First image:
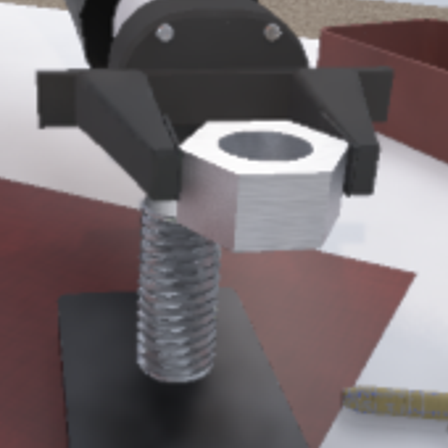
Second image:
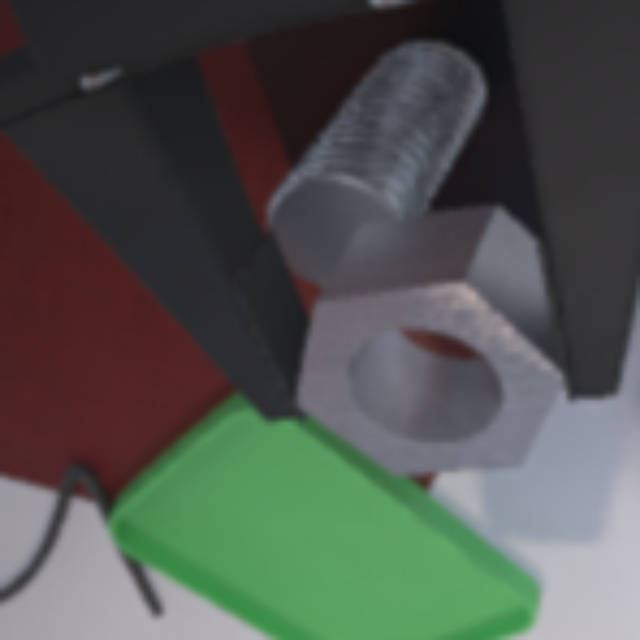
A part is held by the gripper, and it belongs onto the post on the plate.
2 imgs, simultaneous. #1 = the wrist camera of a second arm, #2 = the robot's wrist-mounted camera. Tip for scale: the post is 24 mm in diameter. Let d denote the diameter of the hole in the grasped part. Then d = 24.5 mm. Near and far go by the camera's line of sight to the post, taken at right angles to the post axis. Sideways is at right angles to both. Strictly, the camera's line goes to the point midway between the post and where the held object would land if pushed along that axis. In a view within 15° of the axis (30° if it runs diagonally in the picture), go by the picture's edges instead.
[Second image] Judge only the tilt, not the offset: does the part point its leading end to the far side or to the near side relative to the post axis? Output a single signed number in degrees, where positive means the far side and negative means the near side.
0

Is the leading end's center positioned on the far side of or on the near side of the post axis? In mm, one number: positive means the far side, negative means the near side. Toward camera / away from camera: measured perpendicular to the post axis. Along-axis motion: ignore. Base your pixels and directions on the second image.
2.9

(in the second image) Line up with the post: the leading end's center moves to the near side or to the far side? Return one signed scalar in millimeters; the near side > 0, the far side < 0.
2.9
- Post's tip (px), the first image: (182, 201)
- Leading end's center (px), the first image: (258, 219)
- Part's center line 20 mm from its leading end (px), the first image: (265, 147)
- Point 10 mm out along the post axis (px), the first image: (183, 167)
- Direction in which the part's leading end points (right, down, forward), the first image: [-0.02, 0.87, 0.48]
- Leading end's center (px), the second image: (457, 306)
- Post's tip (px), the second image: (331, 235)
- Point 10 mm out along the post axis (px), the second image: (310, 271)
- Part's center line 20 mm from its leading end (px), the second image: (424, 387)
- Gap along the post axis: 1.4 mm
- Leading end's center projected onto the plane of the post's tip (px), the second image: (459, 301)
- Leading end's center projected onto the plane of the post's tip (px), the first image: (258, 224)

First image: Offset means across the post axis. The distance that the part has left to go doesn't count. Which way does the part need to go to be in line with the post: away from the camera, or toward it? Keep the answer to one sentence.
It needs to go away from the camera.

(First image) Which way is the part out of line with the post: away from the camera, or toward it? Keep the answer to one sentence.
It is out of line toward the camera.
